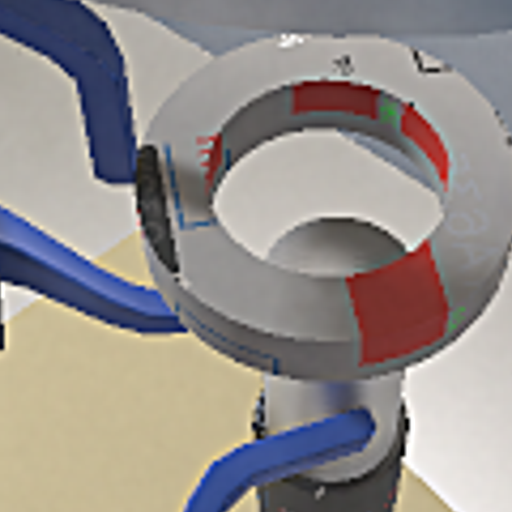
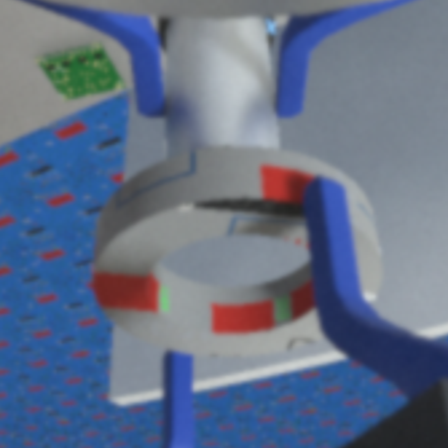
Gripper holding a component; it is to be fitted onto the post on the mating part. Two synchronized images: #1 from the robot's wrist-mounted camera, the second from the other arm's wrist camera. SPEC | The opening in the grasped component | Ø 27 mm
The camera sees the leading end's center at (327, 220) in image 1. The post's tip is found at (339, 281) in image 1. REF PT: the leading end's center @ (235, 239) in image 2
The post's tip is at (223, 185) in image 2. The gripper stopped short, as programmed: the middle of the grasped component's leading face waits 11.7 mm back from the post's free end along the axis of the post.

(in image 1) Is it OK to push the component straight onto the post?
Yes. It's lined up and straight, so guide it straight on.
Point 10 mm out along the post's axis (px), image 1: (341, 235)
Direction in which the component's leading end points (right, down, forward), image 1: [-0.01, 0.51, 0.86]
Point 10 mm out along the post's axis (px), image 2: (225, 234)
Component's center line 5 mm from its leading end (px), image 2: (236, 266)
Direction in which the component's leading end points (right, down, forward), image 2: [-0.02, -0.77, 0.64]
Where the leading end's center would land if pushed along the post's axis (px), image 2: (232, 180)
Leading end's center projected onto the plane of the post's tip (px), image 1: (324, 275)
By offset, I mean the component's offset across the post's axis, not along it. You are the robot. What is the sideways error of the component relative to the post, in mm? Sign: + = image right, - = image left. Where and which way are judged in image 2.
+1.6 mm
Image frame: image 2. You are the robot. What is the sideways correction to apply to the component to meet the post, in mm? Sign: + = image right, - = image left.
-1.6 mm
